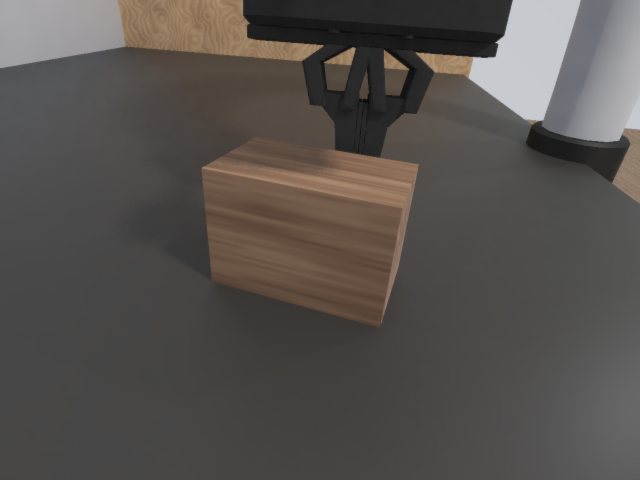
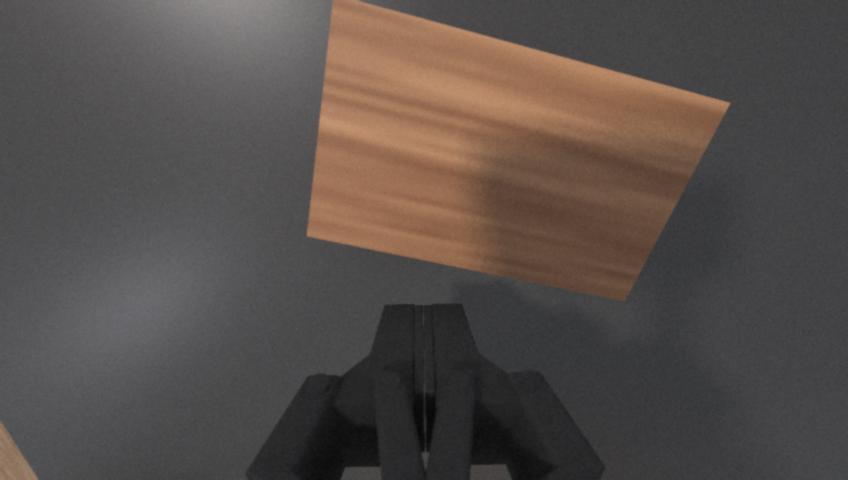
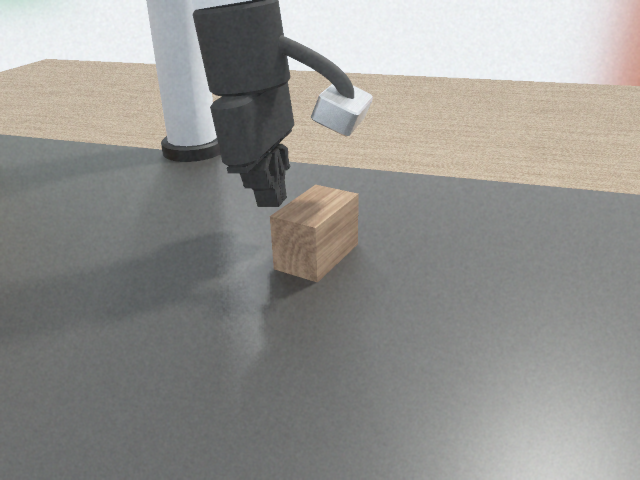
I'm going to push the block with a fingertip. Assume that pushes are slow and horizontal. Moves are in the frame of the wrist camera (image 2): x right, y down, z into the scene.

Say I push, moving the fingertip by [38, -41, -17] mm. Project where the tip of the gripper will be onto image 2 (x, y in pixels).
[573, 191]

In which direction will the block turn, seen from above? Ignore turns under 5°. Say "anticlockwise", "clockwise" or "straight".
anticlockwise

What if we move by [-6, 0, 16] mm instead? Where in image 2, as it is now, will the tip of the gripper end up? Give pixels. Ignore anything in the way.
[406, 321]

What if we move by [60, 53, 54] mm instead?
[554, 417]

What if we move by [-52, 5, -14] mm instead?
[225, 368]

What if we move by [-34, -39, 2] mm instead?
[313, 205]

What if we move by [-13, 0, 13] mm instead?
[387, 324]

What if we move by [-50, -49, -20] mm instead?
[223, 158]

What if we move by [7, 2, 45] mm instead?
[438, 309]
